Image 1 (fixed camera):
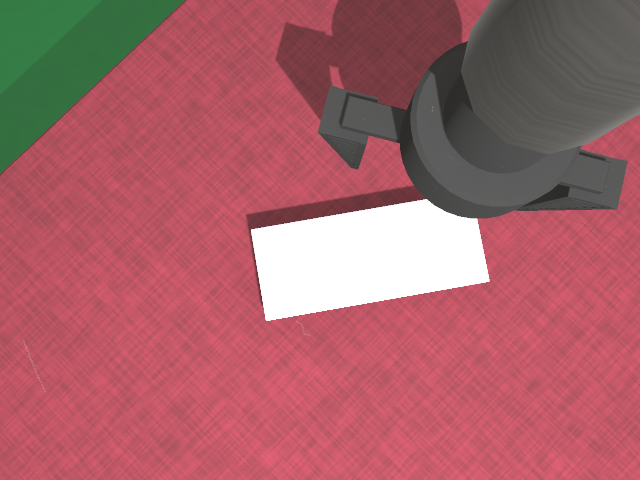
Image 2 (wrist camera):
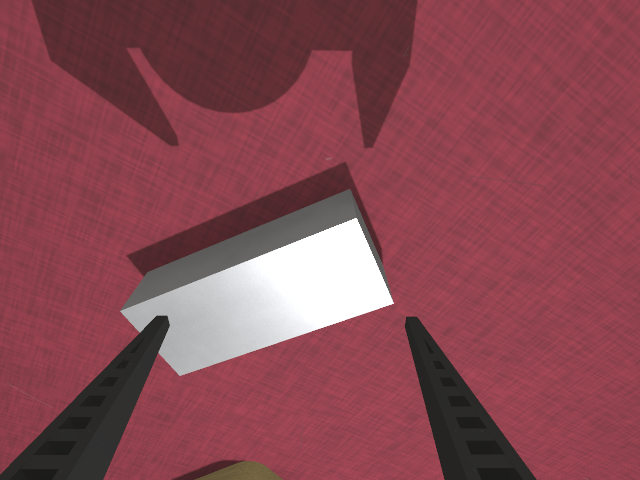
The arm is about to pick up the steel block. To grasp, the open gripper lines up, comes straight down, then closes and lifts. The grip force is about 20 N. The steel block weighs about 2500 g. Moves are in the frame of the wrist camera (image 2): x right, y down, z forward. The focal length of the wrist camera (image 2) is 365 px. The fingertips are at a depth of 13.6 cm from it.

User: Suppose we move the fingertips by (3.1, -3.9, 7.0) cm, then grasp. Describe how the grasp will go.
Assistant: A finger hits the steel block on the way in.

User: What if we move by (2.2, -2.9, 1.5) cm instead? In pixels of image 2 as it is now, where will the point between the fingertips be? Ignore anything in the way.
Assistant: (344, 242)

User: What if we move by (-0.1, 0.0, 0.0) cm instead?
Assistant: (285, 320)

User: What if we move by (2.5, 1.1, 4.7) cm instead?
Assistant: (346, 322)

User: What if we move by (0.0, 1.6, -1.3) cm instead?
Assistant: (284, 377)

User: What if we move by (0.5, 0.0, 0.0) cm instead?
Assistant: (300, 321)

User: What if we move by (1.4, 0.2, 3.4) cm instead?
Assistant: (324, 309)

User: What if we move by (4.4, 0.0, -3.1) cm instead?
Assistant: (429, 344)
